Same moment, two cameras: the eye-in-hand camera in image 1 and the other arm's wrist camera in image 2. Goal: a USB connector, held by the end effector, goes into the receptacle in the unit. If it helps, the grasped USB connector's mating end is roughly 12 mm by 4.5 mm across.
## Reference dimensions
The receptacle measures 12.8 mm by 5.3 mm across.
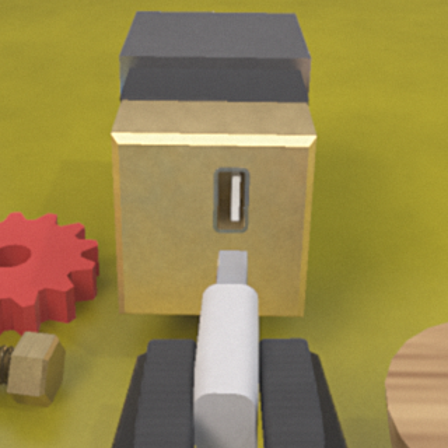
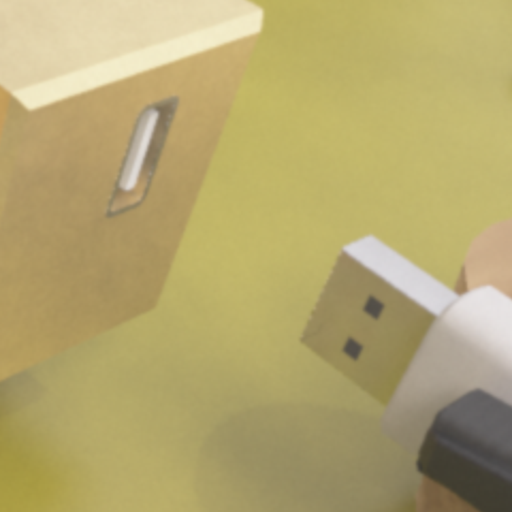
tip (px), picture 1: (233,282)
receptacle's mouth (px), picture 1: (231,200)
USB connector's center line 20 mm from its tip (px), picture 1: (228,370)
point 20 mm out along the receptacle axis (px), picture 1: (232,260)
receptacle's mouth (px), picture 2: (141,158)
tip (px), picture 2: (332,288)
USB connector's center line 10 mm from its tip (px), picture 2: (413,346)
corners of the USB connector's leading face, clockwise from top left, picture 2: (340,246), (370,233), (325,327), (297,341)
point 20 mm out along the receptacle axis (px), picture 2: (284,255)
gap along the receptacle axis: 26.2 mm
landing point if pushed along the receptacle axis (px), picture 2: (141,158)
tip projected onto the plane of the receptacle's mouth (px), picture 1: (231,200)

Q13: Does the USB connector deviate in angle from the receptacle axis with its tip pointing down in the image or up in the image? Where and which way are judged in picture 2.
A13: up

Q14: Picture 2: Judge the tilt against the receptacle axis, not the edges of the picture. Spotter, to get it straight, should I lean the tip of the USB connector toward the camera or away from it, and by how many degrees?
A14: Toward the camera, 2°

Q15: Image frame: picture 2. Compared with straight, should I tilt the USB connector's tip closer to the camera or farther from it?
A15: Closer to the camera.

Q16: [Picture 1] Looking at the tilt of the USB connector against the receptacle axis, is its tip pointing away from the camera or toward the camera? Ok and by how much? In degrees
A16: 0 degrees
